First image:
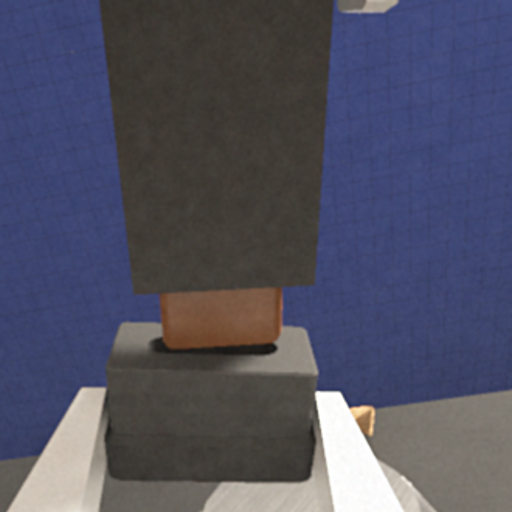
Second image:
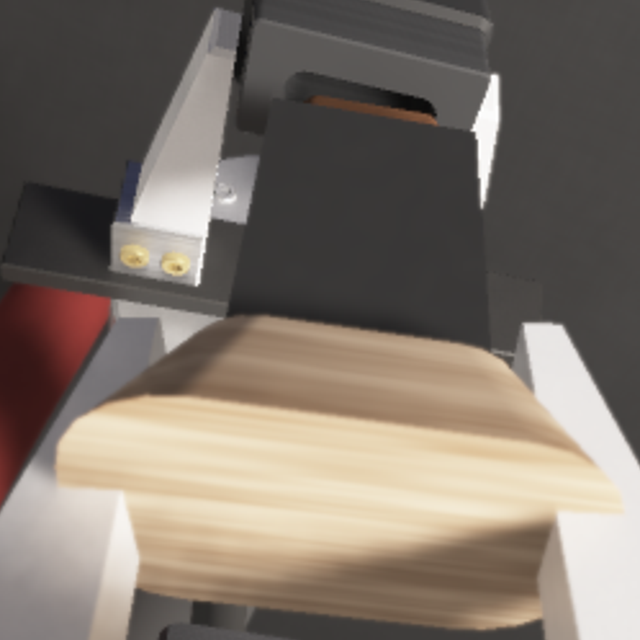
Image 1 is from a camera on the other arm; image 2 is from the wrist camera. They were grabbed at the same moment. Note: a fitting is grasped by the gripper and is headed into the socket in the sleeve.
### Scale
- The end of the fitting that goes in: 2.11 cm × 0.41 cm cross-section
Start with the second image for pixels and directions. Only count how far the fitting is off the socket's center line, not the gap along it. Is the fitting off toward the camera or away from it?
away

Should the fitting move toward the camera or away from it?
toward

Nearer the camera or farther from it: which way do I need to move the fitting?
Nearer the camera.

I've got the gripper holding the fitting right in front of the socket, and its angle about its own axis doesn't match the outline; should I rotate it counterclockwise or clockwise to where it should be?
Rotate it 5° clockwise.

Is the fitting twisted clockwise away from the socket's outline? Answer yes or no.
No

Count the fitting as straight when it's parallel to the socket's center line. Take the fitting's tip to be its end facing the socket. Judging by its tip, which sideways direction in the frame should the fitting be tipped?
Left

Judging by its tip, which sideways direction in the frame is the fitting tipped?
Right

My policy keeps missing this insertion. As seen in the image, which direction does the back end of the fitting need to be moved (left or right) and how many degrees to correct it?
Right, 3 degrees

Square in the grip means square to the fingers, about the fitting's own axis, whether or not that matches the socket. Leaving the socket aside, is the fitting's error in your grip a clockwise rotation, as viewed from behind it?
Yes

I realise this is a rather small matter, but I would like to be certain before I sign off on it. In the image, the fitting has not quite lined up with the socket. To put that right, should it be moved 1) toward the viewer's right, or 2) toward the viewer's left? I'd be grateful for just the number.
2

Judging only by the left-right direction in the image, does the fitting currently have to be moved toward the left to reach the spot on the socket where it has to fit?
Yes

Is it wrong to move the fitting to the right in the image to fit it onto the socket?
Yes

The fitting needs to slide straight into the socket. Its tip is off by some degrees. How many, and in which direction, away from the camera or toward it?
2 degrees, away from the camera.

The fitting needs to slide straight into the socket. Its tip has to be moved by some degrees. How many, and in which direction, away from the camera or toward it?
2 degrees, toward the camera.
